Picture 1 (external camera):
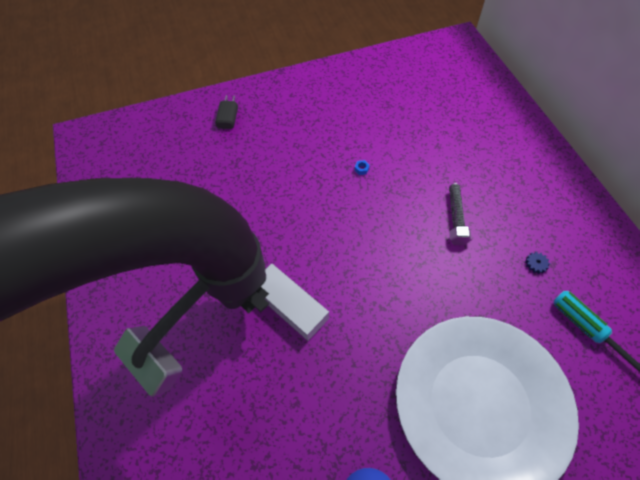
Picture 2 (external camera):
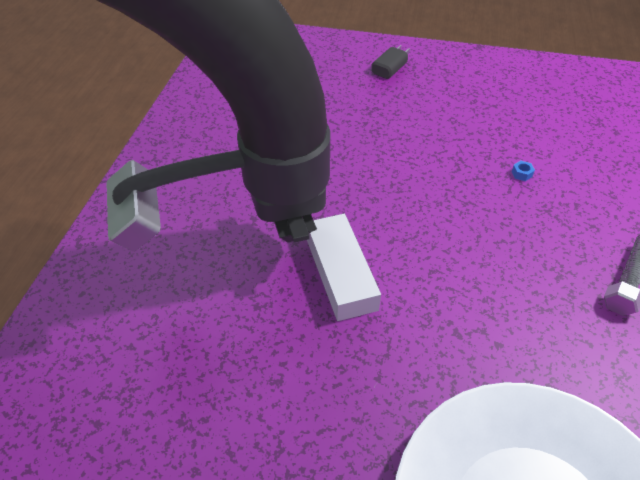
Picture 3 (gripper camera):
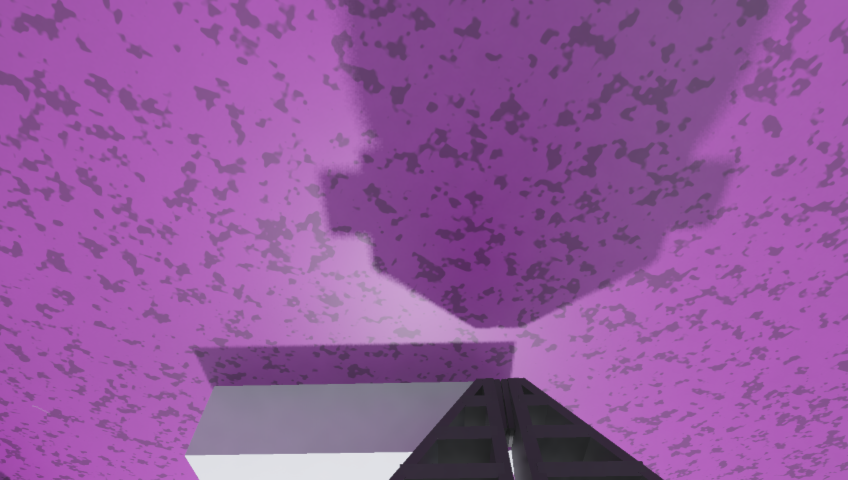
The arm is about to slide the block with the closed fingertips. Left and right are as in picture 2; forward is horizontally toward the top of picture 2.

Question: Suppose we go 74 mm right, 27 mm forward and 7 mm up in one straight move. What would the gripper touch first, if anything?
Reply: The block
